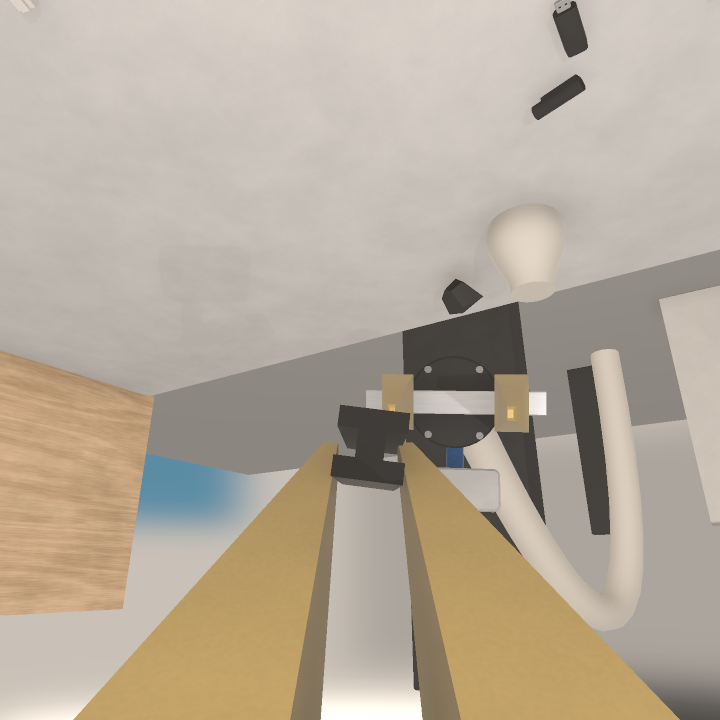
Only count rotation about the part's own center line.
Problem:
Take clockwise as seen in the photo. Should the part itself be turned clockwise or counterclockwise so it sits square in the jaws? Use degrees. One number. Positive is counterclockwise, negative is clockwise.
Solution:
7

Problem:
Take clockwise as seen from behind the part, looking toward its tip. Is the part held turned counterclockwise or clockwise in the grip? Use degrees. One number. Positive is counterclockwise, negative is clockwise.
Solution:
-7
